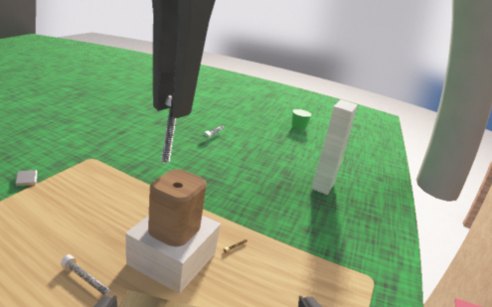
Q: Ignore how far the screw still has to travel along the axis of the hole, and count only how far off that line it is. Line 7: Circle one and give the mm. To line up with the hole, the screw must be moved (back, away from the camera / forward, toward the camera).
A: Forward, toward the camera, 18 mm
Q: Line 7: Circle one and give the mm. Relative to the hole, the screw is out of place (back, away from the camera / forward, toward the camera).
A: Back, away from the camera, 18 mm
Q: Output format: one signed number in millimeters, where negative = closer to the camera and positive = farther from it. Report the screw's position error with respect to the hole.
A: 18
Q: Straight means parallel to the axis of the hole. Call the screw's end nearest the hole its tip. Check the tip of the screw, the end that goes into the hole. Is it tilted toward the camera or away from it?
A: Toward the camera
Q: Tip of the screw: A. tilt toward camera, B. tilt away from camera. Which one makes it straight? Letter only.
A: B
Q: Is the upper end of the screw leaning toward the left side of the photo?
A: No
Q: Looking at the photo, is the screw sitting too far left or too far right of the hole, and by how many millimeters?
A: Too far left, 10 mm
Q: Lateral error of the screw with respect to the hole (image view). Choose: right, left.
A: Left
